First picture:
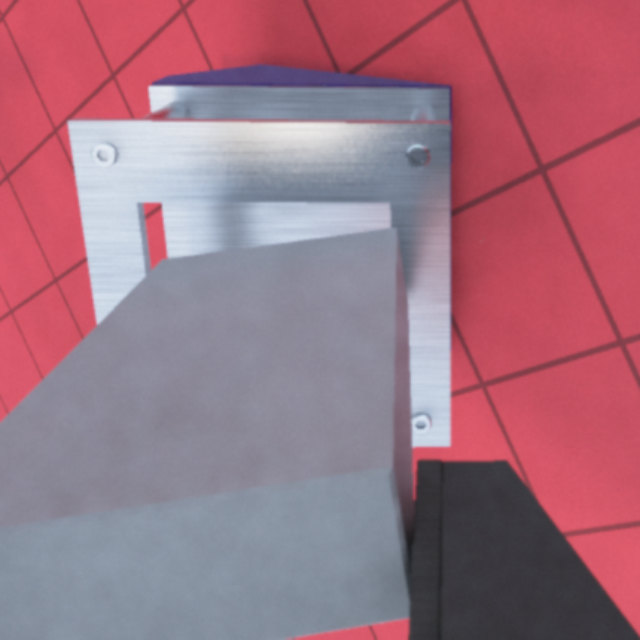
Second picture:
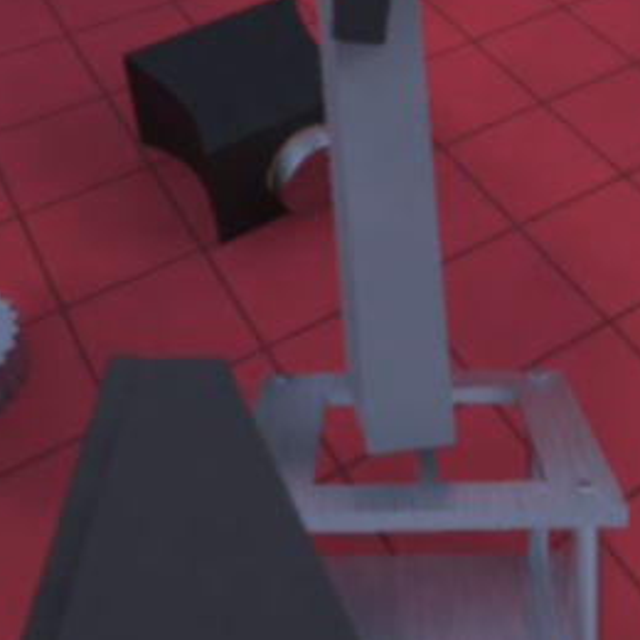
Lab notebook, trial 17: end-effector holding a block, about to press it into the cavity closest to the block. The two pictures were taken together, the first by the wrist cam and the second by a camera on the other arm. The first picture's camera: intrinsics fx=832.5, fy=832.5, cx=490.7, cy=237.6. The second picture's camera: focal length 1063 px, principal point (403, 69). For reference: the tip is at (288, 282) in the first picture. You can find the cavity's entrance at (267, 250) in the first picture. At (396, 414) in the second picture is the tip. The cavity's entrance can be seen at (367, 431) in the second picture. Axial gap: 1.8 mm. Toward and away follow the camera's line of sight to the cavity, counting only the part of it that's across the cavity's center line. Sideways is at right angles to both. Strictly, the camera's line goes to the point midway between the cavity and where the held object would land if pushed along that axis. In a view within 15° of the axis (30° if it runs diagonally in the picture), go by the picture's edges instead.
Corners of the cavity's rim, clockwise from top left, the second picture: (326, 390), (413, 389), (419, 483), (310, 485)
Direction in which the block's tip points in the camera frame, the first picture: [-0.11, -0.25, 0.96]
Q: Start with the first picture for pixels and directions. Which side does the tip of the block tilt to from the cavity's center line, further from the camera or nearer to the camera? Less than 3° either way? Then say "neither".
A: Further
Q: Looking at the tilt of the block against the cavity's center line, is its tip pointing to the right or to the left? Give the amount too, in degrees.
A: Left, 1°
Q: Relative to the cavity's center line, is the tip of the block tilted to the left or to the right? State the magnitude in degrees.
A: Left, 1°
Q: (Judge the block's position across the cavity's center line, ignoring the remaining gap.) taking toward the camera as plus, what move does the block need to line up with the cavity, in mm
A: +2.8 mm
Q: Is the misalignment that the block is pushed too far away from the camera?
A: Yes
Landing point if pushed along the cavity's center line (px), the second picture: (397, 423)
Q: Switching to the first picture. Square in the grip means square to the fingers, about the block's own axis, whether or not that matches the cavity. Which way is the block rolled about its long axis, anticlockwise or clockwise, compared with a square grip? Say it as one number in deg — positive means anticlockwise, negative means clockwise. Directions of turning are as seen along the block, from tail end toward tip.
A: 7
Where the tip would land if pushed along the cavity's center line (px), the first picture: (290, 278)
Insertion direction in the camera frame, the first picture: [-0.05, -0.32, 0.95]
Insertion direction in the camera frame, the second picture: [0.01, 1.00, 0.05]
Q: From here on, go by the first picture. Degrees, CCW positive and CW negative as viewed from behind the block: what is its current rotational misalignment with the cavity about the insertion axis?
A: 7°
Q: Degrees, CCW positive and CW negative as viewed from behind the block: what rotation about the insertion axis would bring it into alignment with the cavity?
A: -7°
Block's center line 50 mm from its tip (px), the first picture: (233, 410)
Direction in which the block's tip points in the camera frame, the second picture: [0.08, 1.00, 0.00]
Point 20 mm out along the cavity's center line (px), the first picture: (241, 293)
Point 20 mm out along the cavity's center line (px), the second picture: (366, 322)
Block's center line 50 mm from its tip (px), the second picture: (374, 142)
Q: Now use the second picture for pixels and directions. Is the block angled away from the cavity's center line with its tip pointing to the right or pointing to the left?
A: Right
